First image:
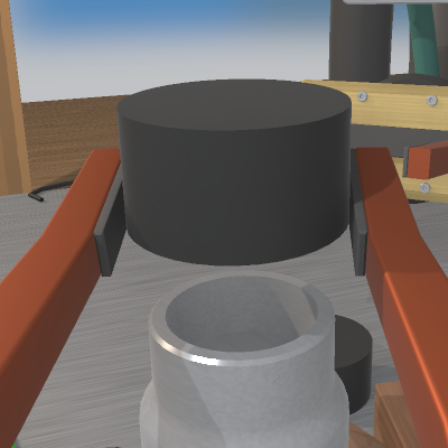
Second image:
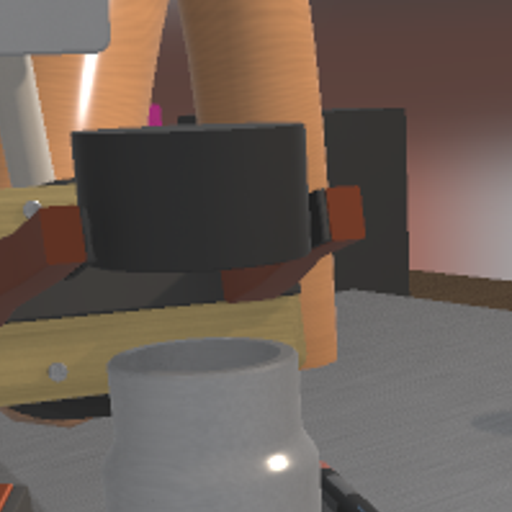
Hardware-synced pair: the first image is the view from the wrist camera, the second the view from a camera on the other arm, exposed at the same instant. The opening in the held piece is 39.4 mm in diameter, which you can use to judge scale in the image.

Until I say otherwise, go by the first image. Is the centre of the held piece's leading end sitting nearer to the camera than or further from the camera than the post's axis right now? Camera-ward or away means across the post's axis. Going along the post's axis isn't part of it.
Further

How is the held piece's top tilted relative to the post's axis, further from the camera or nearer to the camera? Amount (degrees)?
0°

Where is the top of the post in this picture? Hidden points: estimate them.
(242, 310)

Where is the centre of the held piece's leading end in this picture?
(238, 218)

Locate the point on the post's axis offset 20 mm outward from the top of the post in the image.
(239, 219)

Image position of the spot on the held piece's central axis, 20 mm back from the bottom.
(235, 120)

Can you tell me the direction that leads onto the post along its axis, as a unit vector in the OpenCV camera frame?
[0.01, 0.95, 0.31]

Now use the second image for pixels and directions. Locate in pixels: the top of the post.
(202, 354)

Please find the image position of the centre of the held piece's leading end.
(198, 256)

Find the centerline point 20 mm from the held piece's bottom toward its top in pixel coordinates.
(190, 149)

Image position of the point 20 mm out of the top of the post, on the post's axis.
(194, 253)

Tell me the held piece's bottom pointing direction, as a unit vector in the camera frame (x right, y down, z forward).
[0.03, 0.94, 0.33]

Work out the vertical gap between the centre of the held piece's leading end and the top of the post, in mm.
19.6 mm

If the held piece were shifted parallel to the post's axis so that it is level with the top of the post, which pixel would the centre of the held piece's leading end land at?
(206, 356)

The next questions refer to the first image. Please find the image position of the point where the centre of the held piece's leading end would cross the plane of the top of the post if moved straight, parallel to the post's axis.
(241, 306)
